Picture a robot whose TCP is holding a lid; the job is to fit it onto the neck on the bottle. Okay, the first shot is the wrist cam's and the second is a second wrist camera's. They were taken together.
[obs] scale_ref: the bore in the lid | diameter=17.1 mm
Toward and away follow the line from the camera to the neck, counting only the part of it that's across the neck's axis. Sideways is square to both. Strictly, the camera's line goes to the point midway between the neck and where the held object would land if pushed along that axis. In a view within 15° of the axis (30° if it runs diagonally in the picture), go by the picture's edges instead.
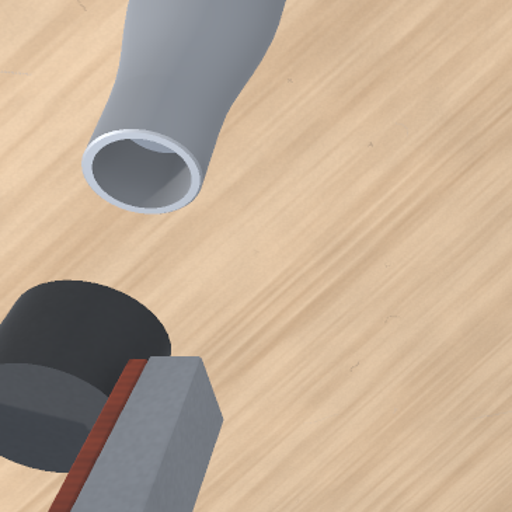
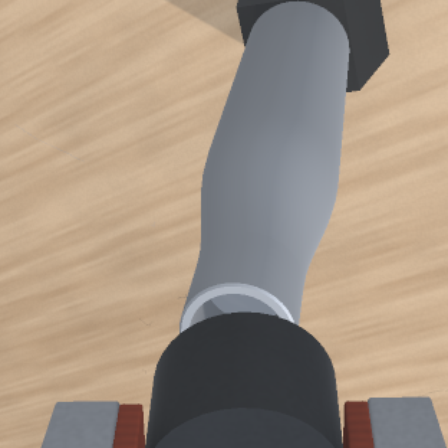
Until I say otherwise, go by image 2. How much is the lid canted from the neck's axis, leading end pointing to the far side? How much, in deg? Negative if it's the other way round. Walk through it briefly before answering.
If it were straight, the lid would be seen about 40° from end-on
It's seen about 42° from end-on
Its back end leans 42 - 40 = 2° to the far side, so its leading end points to the near side
So: -2
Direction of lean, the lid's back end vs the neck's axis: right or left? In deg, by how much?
Right, 7°
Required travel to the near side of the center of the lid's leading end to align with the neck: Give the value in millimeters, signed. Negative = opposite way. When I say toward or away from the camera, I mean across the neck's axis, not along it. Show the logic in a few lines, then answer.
Image 2: leading end at (244, 385), neck at (237, 335)
Image 1: leading end at (92, 334), neck at (142, 174)
Let g be the gap along the axis, d the offset away from image 2's camera, and s the offset to the right in image 2
s ≈ 2.1 mm
In image 2 it looks 5.0 mm out along the axis: 0.61 g + 0.8 d - 0.01 s = 5.0
In image 1 it looks 22.0 mm out along the axis: 0.69 g - 0.68 d + 0.25 s = 22.0
Solving: g = 21.3 mm, d = -10.0 mm
So: -10.0
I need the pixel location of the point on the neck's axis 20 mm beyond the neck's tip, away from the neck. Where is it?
(214, 442)
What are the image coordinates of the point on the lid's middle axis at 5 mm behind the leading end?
(244, 418)
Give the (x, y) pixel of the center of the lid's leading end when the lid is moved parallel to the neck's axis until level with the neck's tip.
(265, 276)
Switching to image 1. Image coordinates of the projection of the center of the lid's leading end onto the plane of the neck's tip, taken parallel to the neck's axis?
(134, 224)
